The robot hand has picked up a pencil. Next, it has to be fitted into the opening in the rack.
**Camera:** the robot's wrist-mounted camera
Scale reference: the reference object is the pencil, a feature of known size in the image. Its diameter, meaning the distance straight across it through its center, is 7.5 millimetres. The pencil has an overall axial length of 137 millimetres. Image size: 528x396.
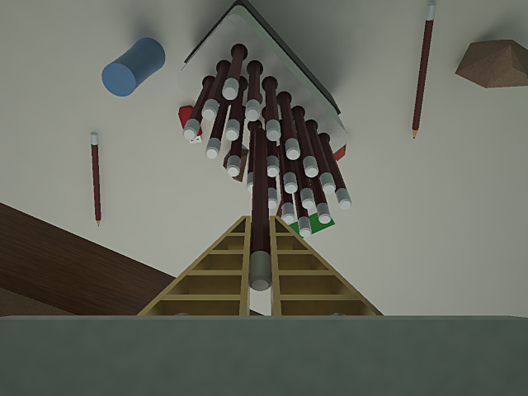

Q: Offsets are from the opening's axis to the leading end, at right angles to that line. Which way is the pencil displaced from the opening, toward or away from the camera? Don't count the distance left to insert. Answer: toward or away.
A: away
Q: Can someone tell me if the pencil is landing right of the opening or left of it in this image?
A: It's landing right of it.
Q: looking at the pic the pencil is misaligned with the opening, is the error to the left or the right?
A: to the right
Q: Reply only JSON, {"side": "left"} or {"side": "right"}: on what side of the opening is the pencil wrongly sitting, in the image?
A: {"side": "right"}
